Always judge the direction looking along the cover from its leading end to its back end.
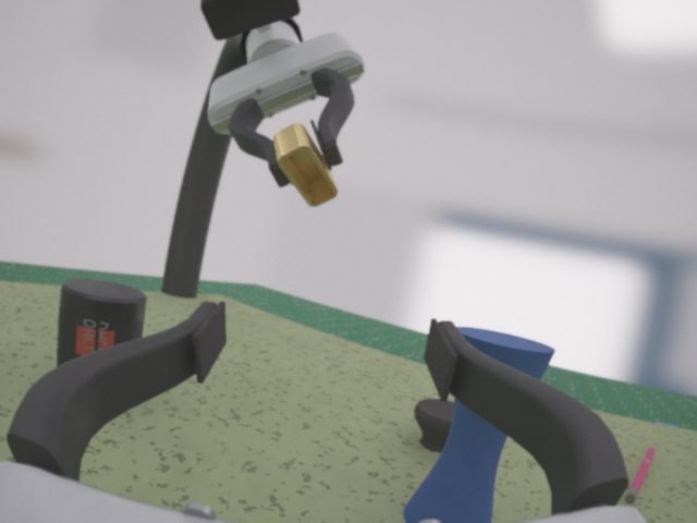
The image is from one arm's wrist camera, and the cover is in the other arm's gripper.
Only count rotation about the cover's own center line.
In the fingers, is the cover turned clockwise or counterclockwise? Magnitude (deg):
7 degrees counterclockwise
